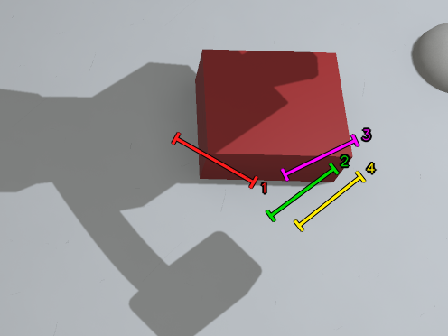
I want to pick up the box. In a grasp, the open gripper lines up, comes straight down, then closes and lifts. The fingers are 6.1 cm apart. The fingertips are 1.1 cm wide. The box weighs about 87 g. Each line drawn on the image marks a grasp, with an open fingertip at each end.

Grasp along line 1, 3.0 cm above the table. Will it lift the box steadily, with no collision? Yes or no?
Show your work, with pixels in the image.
Open fingertips: [176, 138] and [253, 182]
Way in: clear.
The fingers overlap it by 1.2 cm from their tips.
They meet a corner or a slope.
That's too steep for friction to hold.
Answer: No
